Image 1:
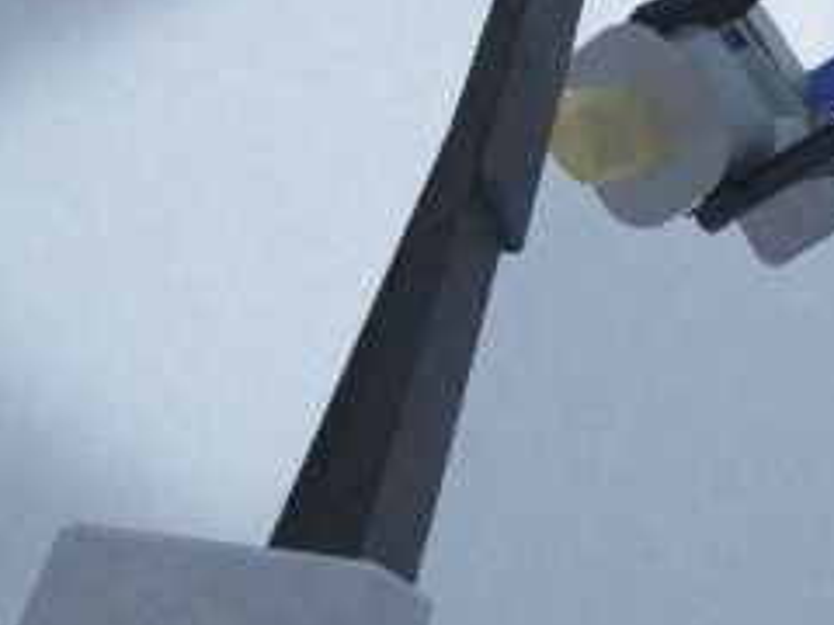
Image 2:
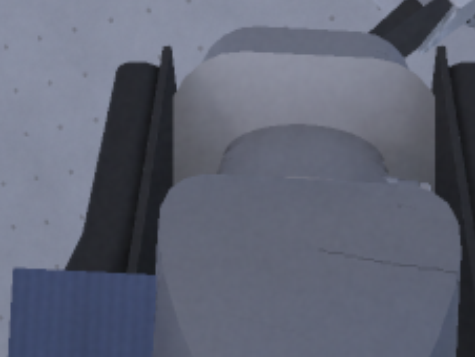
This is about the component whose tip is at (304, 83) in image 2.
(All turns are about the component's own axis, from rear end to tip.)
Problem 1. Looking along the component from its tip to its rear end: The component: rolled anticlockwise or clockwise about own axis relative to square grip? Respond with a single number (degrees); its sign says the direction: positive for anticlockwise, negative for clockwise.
3
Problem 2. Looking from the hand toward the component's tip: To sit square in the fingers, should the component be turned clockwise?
no
